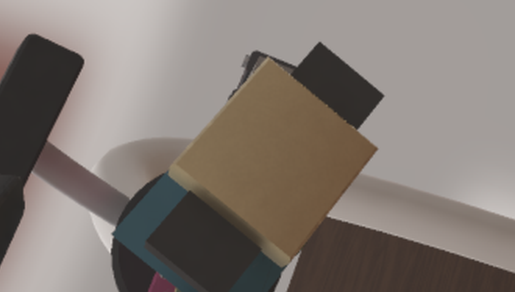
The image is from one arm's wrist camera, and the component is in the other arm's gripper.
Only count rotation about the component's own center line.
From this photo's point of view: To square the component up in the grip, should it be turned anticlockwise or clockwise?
Anticlockwise
